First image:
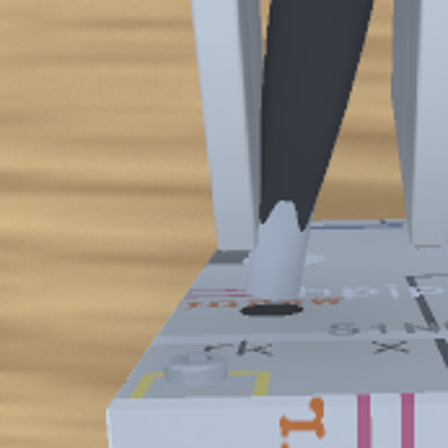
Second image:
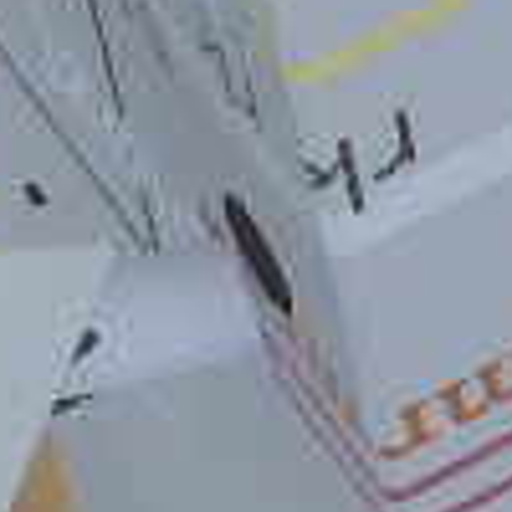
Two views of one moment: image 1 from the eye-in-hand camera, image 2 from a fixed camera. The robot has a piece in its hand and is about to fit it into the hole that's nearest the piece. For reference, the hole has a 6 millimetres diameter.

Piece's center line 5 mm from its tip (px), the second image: (125, 323)
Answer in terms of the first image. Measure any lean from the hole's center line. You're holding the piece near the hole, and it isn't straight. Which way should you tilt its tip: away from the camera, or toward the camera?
toward
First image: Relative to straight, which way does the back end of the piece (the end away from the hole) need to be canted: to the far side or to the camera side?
Far side
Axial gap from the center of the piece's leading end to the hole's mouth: 1.4 mm
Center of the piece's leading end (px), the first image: (271, 291)
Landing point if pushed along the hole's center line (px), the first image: (271, 306)
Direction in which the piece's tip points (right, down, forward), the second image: [0.93, -0.27, 0.25]
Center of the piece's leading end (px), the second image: (236, 293)
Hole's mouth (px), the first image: (271, 310)
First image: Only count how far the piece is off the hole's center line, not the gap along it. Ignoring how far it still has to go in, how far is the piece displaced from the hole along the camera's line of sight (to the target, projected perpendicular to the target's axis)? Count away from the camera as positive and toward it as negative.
+1.7 mm
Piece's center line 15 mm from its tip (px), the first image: (298, 133)
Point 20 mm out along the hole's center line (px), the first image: (264, 90)
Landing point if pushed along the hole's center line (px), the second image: (264, 279)
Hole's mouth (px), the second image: (257, 254)
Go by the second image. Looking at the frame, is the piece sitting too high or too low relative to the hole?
Too low
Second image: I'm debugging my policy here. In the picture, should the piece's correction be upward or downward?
Upward
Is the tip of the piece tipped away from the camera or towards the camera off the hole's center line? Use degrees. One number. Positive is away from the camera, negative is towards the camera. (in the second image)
-2
